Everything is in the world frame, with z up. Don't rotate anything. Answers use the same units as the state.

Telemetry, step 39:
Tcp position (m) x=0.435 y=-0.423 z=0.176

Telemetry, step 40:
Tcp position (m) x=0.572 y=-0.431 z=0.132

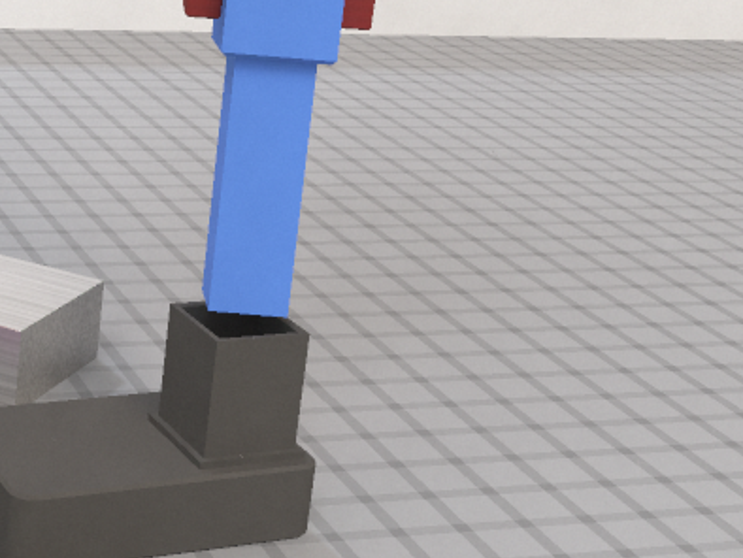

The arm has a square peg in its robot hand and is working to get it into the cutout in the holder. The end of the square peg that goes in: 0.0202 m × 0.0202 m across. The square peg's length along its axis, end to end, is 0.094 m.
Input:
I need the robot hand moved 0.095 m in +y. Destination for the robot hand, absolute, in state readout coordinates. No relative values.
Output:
x=0.572 y=-0.336 z=0.132
